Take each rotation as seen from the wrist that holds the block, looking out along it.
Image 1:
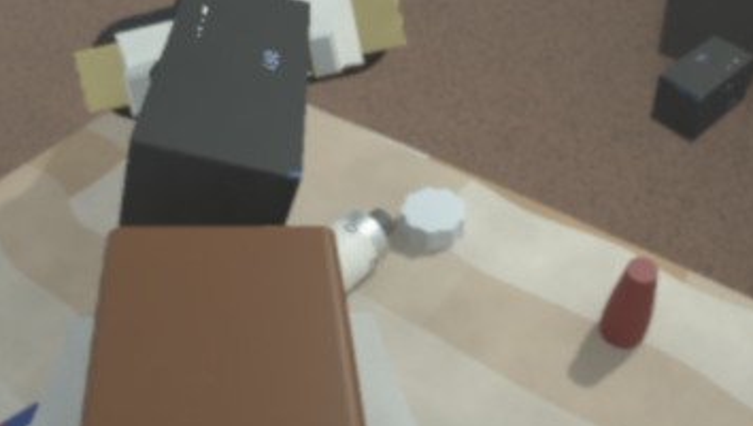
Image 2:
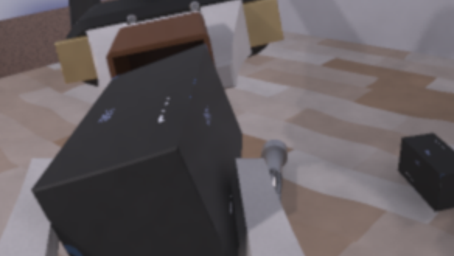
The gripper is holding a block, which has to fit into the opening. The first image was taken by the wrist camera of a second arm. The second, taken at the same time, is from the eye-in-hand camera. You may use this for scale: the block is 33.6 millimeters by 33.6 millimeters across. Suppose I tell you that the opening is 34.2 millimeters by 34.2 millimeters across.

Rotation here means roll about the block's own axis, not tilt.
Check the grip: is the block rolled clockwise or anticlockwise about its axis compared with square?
anticlockwise
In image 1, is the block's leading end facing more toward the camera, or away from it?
toward
